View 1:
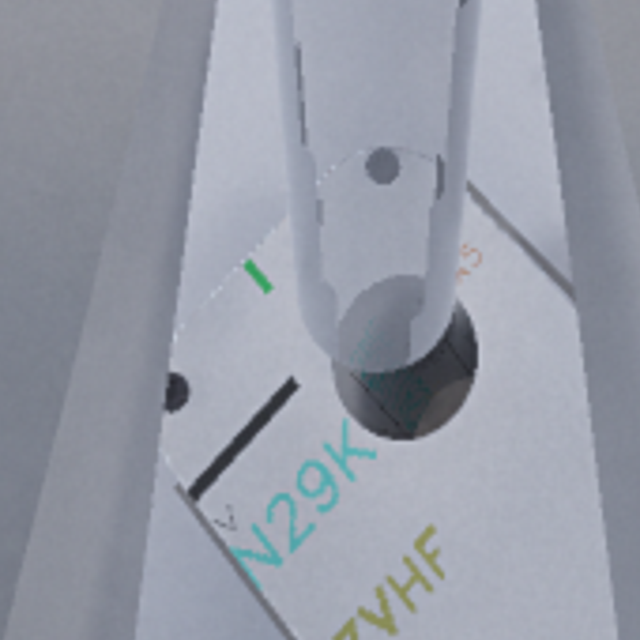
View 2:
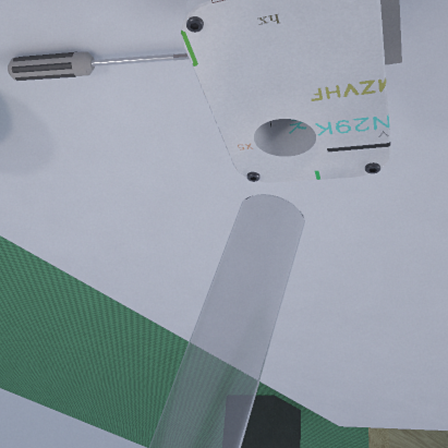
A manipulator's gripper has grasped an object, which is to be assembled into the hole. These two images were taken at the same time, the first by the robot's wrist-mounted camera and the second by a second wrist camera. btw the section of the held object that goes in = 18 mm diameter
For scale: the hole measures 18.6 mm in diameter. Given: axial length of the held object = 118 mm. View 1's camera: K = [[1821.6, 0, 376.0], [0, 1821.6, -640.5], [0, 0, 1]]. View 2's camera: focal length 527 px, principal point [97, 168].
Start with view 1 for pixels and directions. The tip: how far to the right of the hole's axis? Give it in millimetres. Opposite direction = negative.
2.6
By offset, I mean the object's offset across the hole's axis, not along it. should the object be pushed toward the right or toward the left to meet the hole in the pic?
toward the left
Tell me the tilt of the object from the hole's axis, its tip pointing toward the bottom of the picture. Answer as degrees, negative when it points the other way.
3
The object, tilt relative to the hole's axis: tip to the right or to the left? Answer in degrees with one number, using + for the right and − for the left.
-12
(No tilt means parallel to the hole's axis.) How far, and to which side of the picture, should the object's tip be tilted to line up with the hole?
12° to the right
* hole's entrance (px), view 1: [404, 355]
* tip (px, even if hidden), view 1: [376, 287]
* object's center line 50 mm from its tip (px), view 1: [376, 101]
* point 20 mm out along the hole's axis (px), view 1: [369, 311]
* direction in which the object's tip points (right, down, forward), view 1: [0.00, 0.71, 0.71]
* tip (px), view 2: [272, 212]
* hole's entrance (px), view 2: [284, 138]
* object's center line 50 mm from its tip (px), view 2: [217, 378]
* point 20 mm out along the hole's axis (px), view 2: [282, 190]
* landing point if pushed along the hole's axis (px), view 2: [276, 135]
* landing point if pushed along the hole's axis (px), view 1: [424, 352]
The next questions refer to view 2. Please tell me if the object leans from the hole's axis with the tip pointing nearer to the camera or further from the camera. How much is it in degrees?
further, 4 degrees
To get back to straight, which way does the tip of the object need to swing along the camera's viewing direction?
Toward the camera
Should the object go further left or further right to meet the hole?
right
